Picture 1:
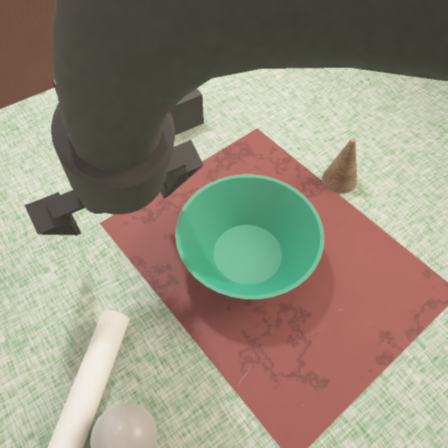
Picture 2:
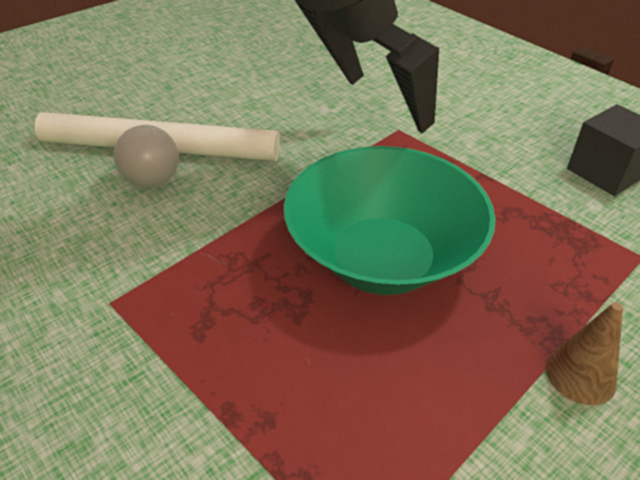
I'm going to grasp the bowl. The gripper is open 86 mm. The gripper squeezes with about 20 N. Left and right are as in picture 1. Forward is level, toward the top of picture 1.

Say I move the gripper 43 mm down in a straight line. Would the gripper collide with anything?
Yes
